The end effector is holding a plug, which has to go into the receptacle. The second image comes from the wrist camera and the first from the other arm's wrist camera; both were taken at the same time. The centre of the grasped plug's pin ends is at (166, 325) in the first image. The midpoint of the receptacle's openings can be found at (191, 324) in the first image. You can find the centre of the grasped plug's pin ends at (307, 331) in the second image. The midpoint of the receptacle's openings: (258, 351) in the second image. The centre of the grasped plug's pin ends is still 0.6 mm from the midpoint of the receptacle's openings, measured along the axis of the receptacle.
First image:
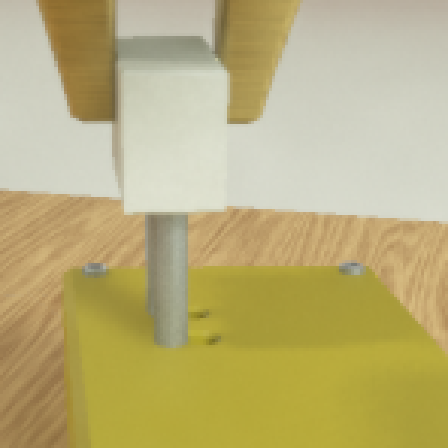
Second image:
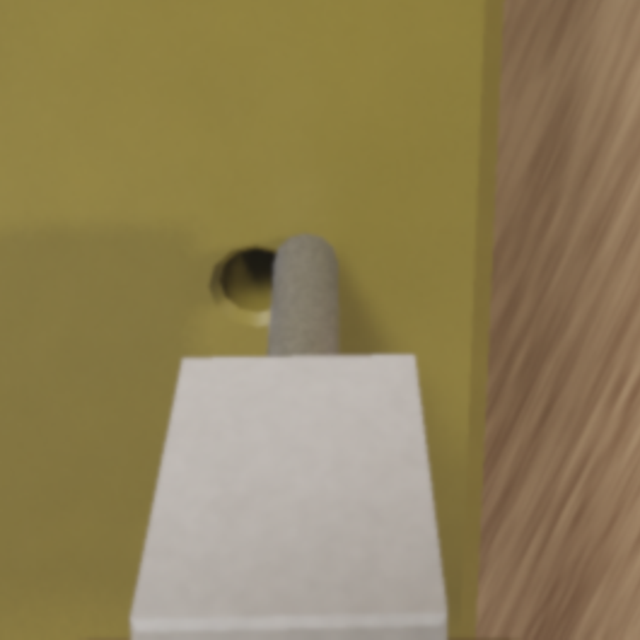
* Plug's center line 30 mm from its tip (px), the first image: (165, 111)
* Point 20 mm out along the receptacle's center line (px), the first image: (194, 185)
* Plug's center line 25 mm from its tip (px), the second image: (299, 612)
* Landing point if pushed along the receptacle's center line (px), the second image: (307, 326)
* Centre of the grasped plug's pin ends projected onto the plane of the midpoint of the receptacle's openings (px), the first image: (166, 329)

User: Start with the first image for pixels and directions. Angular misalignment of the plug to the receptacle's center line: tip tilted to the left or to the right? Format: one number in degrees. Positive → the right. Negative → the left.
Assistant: 1

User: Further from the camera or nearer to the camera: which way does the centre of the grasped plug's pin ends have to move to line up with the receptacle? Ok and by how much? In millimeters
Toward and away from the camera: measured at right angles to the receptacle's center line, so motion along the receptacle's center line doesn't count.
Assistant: Further, 2.8 mm

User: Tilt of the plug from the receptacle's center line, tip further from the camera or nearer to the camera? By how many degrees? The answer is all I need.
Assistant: Further, 3°

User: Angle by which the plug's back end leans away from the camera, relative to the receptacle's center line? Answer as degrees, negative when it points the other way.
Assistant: -3

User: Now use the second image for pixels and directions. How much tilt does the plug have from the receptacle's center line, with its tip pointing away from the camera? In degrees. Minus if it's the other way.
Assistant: 3

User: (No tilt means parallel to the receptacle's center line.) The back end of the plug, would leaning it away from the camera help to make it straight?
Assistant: Yes
